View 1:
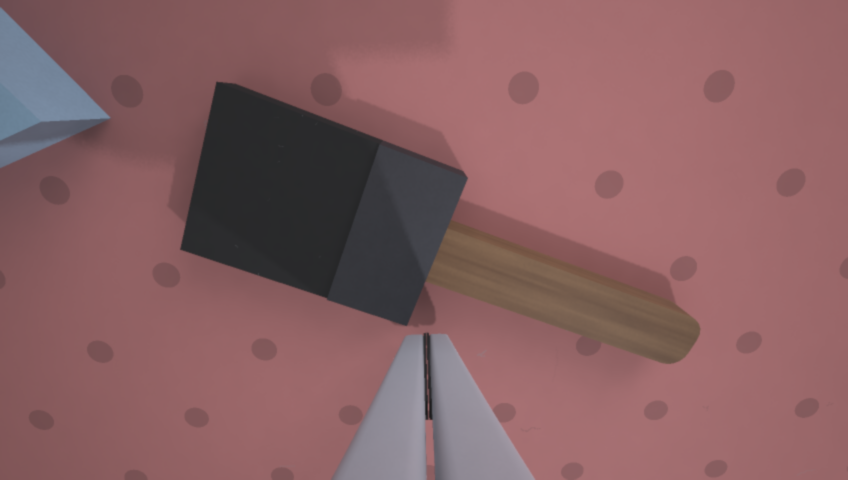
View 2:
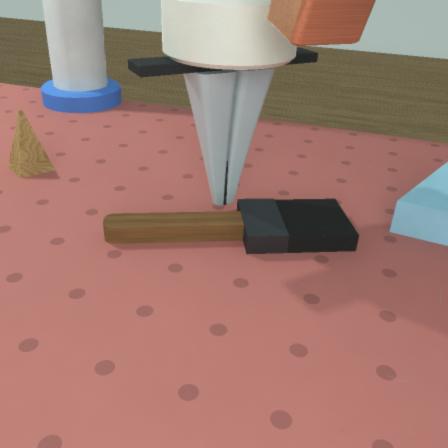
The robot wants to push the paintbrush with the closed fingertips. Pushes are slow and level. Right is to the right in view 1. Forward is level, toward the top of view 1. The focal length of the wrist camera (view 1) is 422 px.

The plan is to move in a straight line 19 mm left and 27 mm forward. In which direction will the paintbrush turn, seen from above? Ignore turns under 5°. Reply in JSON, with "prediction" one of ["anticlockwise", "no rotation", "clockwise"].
{"prediction": "clockwise"}

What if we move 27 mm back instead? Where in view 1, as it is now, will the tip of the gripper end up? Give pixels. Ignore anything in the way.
(426, 407)
